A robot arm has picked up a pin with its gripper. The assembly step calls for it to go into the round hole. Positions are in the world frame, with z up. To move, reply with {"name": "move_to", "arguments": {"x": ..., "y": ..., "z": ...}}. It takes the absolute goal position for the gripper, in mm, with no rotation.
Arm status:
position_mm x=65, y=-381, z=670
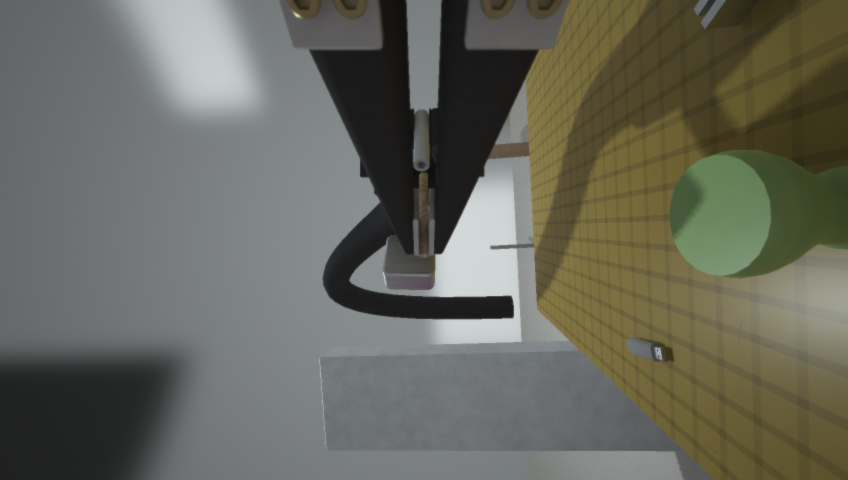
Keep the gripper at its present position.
{"name": "move_to", "arguments": {"x": 65, "y": -381, "z": 670}}
